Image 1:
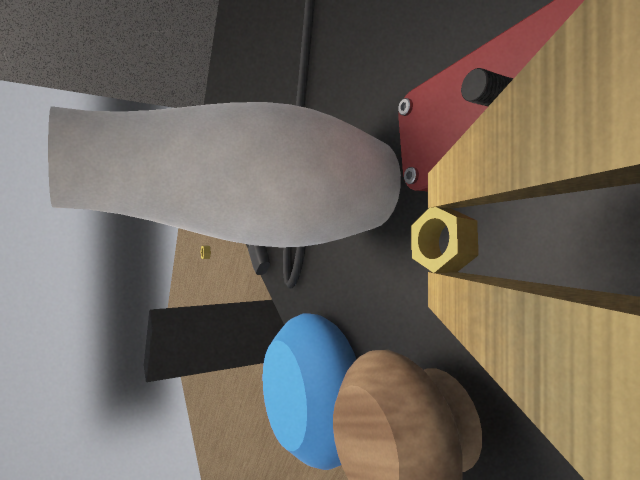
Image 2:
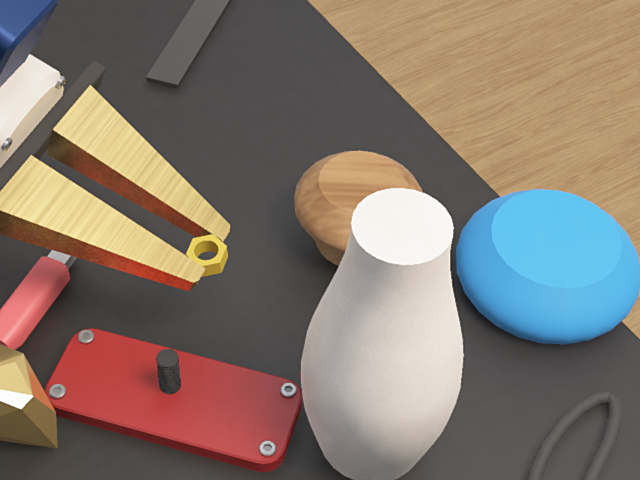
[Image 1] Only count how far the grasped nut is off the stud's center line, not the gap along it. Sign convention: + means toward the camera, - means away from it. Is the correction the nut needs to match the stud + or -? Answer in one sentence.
The correction is -.
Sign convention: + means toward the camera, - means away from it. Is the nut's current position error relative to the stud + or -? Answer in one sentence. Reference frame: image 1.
The error is +.
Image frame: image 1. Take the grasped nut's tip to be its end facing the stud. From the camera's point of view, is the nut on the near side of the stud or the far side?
The near side.
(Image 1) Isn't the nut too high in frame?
No
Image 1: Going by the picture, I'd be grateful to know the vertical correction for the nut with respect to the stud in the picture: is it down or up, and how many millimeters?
Up, 35.6 mm
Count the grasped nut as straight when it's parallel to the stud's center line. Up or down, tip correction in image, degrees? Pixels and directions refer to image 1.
Up 5°
